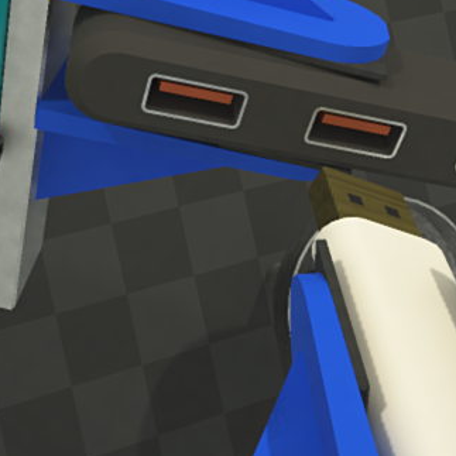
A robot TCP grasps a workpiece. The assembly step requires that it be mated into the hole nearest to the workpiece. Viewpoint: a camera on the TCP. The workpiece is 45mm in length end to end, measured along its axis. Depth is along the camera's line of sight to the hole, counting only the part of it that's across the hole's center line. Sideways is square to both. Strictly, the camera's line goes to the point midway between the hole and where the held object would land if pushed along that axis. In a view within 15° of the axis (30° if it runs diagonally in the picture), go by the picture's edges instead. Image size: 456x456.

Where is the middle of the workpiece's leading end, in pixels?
x=354, y=191

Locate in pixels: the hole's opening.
x=355, y=133

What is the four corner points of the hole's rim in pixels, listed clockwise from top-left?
x=318, y=109, x=404, y=126, x=391, y=156, x=306, y=140

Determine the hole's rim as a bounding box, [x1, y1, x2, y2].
[306, 109, 404, 156]

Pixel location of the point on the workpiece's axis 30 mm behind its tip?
x=421, y=372

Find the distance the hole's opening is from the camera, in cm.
11.3 cm

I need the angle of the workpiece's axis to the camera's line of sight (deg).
39°

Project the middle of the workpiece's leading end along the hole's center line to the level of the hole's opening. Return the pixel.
x=342, y=158

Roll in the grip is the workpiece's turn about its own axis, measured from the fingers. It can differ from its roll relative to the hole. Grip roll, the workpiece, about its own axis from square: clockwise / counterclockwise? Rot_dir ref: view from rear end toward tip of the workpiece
clockwise

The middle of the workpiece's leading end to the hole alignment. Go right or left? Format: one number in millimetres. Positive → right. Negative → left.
+2.9

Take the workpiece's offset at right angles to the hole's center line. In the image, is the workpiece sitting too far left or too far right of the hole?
Left

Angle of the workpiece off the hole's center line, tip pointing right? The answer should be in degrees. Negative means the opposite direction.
0

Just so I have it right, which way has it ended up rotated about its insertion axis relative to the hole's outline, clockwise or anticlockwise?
Clockwise

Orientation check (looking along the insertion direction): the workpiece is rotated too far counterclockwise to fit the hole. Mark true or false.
False
